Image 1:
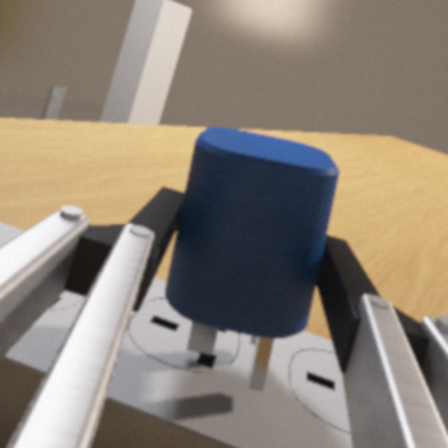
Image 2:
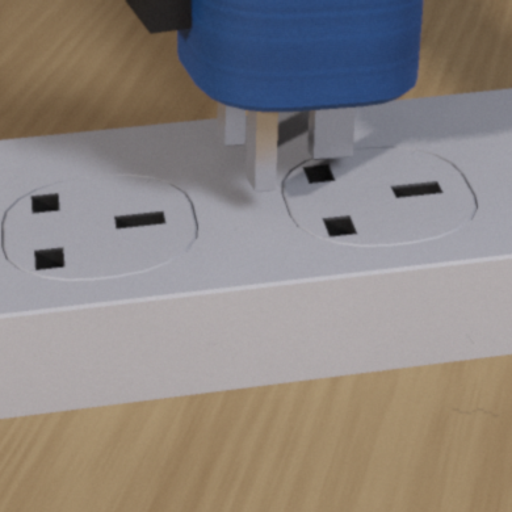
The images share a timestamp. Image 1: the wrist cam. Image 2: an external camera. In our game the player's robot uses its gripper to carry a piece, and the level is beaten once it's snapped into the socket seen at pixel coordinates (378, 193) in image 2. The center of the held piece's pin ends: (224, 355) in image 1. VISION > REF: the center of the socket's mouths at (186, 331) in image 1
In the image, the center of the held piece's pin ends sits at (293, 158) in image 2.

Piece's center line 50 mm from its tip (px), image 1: (258, 192)
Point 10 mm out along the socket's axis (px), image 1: (194, 301)
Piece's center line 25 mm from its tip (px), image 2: (297, 34)
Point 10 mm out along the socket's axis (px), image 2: (377, 145)
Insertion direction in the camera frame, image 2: [0.02, 0.85, 0.52]
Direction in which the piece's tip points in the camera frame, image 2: [-0.05, 0.88, 0.48]
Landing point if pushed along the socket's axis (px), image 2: (293, 175)
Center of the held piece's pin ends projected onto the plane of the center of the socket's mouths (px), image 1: (221, 366)

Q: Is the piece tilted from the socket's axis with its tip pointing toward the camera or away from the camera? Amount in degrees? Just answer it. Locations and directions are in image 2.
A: Toward, 3 degrees

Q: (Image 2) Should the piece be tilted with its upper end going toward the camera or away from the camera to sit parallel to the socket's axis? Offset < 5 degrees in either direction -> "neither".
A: neither

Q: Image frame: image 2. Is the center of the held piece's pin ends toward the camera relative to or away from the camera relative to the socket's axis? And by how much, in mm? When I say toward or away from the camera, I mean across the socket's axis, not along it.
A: Away, 9 mm

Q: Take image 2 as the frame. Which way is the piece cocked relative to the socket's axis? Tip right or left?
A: Left

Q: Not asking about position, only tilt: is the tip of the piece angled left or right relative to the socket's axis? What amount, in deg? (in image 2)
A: Left, 4 degrees

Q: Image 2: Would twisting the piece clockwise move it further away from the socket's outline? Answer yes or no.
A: No

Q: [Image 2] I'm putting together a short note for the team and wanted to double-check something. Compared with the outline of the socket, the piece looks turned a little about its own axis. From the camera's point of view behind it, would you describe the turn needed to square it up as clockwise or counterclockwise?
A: Clockwise

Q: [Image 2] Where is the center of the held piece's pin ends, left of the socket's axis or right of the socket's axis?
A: Left

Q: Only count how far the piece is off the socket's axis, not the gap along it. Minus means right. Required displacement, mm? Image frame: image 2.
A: -16 mm

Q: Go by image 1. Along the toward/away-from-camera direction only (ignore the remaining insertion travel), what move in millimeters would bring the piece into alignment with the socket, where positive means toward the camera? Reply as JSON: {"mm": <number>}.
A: {"mm": -13}

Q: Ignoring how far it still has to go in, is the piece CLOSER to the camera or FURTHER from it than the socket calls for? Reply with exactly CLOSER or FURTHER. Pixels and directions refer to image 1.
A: CLOSER
